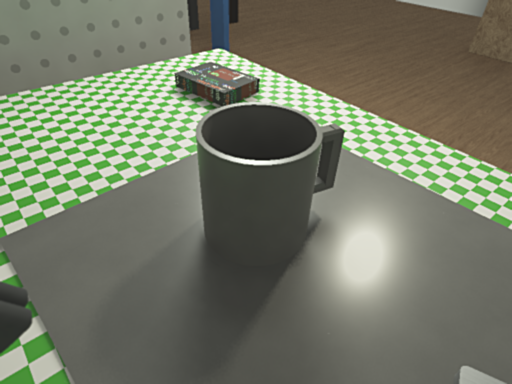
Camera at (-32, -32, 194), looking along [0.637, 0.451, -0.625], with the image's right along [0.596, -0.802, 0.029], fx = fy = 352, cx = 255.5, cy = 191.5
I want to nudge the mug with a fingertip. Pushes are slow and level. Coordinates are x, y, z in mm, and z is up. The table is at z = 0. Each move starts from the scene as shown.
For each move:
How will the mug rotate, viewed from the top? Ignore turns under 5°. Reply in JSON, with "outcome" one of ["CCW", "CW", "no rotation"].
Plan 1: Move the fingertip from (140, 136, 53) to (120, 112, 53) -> {"outcome": "CCW"}
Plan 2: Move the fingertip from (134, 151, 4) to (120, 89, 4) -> {"outcome": "CCW"}
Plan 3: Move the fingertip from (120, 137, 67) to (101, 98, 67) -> {"outcome": "CCW"}
